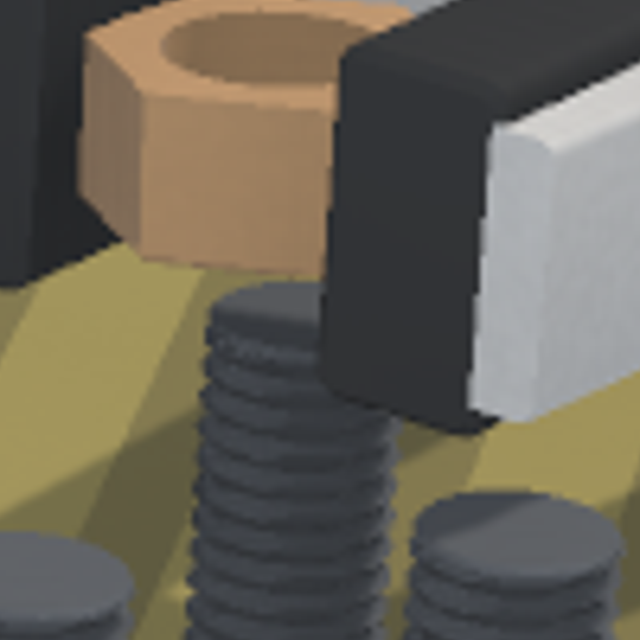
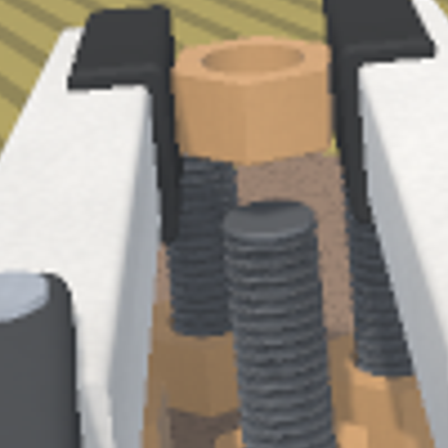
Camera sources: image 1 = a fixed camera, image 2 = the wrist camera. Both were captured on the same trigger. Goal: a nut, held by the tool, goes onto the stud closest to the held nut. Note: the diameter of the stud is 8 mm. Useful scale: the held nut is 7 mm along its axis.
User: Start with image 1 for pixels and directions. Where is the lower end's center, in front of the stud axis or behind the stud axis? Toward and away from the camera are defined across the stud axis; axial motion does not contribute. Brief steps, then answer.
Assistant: Image 1: lower end at [269, 218], stud at [307, 316]
Image 2: lower end at [256, 138], stud at [268, 216]
Let g be the gap along the axis, d the offset away from image 1's camera, and s the offset to the right in image 1
s ≈ -1.7 mm
In image 1 it looks 3.6 mm out along the axis: 0.93 g + 0.37 d = 3.6
In image 2 it looks 6.3 mm out along the axis: 0.93 g - 0.3 d - 0.2 s = 6.3
Solving: g = 5.3 mm, d = -3.5 mm
Answer: in front

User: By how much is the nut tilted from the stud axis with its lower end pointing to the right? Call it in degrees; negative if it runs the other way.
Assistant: 2

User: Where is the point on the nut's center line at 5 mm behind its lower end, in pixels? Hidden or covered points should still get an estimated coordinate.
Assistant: [273, 93]

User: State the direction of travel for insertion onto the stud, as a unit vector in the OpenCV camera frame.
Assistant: [-0.04, 0.93, 0.37]

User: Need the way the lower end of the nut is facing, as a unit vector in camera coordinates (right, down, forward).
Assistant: [-0.01, 0.94, 0.35]

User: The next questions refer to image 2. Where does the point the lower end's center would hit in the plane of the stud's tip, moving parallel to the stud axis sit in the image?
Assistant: [261, 199]

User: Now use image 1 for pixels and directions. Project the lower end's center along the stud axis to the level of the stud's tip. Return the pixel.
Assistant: [259, 347]
